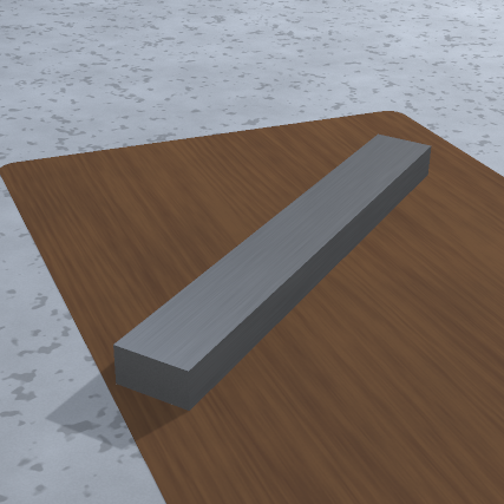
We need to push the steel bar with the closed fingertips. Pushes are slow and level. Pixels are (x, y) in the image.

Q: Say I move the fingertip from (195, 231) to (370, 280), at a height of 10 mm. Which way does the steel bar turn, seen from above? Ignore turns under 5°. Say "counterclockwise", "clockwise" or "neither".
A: counterclockwise
